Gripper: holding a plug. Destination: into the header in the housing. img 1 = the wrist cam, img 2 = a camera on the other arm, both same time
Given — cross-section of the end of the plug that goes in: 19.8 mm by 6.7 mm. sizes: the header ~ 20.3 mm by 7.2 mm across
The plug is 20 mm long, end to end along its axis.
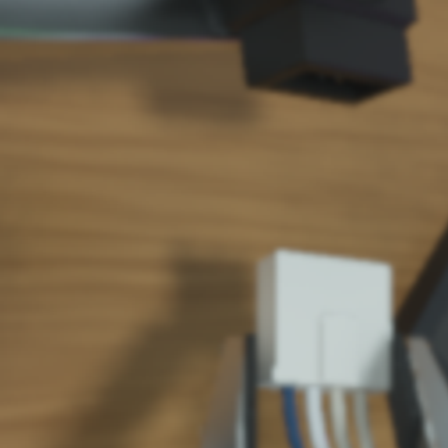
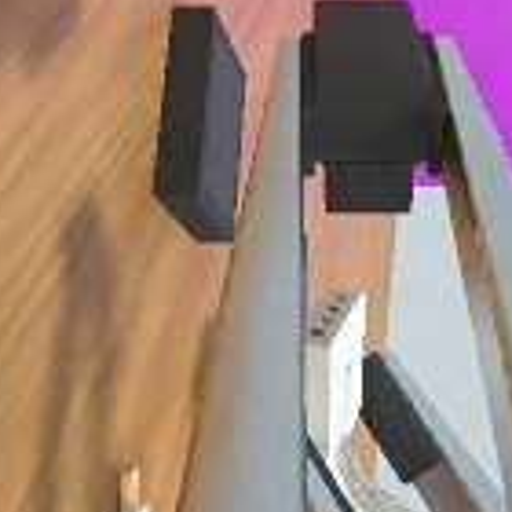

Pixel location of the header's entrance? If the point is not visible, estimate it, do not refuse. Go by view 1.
x=332, y=86
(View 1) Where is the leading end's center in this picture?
x=323, y=262
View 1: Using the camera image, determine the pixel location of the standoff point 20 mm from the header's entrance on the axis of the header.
x=349, y=214
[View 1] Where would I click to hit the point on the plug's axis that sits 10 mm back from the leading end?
x=324, y=325
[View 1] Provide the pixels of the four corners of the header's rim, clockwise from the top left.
x=270, y=86, x=305, y=70, x=390, y=87, x=355, y=101
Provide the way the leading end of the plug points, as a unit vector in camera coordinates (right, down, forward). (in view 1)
[0.01, -0.99, 0.16]
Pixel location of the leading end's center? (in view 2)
x=329, y=314
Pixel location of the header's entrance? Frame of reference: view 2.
x=362, y=171
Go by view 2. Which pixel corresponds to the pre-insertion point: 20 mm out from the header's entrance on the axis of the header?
x=359, y=275
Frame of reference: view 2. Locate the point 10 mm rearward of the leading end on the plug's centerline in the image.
x=328, y=368
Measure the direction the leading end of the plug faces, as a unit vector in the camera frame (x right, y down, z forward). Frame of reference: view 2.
[0.00, -0.97, -0.25]
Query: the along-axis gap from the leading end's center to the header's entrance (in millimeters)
27
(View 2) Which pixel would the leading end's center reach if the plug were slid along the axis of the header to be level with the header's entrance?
x=331, y=176
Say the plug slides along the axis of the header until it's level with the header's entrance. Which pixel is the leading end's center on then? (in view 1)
x=301, y=95
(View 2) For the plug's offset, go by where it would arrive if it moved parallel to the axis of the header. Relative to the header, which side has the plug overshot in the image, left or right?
Left
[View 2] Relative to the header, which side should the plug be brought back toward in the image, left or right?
Right
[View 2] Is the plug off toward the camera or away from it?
toward
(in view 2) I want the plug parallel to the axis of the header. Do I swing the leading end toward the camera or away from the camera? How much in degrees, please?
10.6° toward
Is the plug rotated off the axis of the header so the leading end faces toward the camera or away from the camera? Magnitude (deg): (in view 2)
10.6° away
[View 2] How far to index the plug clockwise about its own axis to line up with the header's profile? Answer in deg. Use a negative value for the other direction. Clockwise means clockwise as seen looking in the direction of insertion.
19.0
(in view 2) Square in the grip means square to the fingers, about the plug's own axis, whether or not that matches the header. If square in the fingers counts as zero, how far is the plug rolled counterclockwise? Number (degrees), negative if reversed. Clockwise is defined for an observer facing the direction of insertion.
-25.2
